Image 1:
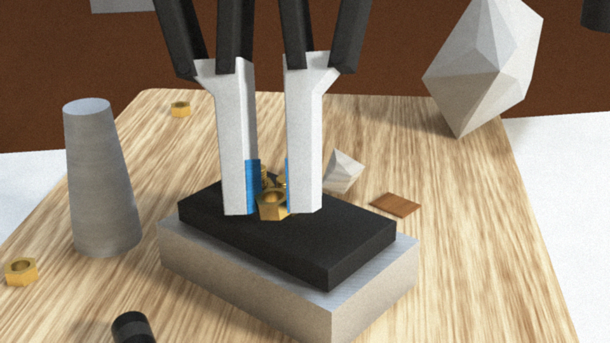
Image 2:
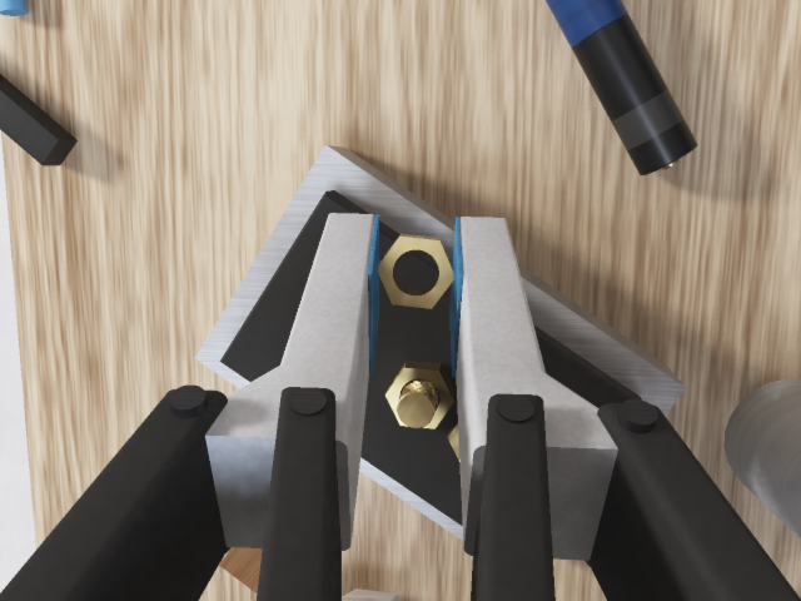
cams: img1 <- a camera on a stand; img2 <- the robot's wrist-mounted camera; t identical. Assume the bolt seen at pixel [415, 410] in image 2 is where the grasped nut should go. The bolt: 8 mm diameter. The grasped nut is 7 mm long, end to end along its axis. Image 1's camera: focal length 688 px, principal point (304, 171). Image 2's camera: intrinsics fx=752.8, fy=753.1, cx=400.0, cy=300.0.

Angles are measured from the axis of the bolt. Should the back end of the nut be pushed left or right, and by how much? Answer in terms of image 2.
Left, 6°
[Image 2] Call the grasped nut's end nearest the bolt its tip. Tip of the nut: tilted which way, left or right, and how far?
6° to the left
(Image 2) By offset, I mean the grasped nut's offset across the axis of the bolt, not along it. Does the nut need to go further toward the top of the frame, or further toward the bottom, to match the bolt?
Further toward the bottom
